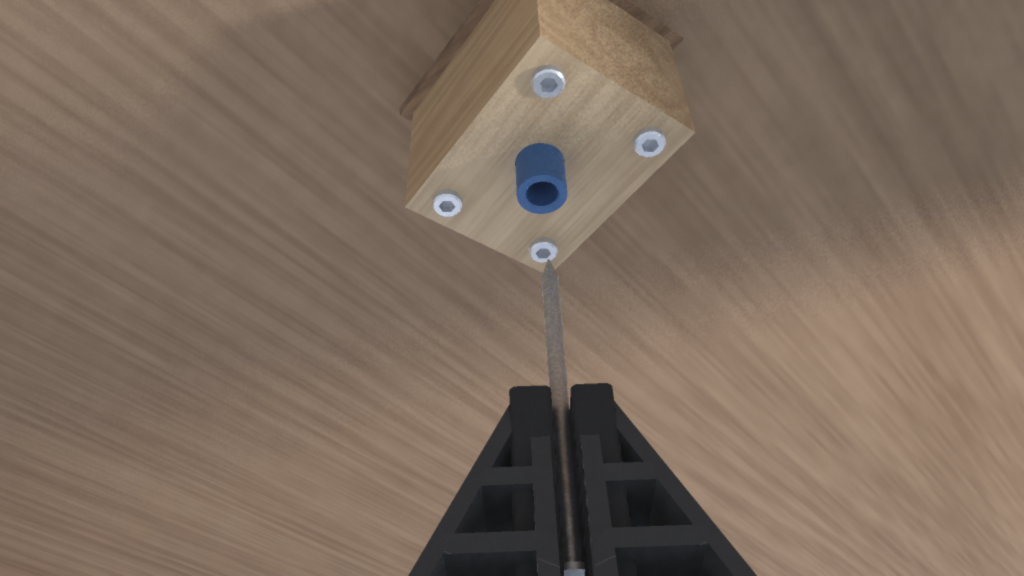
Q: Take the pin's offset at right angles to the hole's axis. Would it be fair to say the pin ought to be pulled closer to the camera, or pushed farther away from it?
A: pulled

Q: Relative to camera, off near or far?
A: Far

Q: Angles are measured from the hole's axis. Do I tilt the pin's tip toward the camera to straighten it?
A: No.

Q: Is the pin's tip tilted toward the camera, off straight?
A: Yes.

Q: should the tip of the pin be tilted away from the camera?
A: yes
